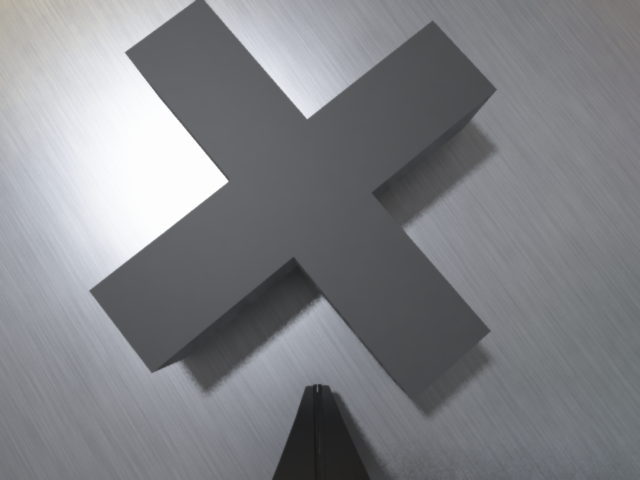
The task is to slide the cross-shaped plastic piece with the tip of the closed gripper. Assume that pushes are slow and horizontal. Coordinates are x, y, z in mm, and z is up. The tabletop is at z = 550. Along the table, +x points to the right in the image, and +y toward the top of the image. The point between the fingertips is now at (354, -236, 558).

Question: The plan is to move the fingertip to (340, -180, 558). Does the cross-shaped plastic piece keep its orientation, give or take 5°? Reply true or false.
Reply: false

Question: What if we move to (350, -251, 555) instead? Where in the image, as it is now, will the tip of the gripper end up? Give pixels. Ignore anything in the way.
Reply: (305, 440)
